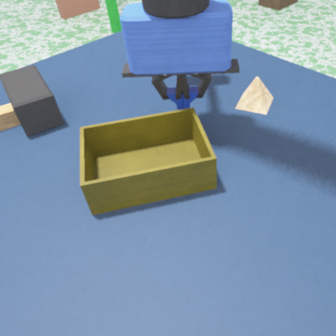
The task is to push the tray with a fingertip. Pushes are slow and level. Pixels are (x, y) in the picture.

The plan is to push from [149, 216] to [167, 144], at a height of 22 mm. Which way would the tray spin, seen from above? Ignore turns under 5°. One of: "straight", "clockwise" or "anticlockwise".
anticlockwise
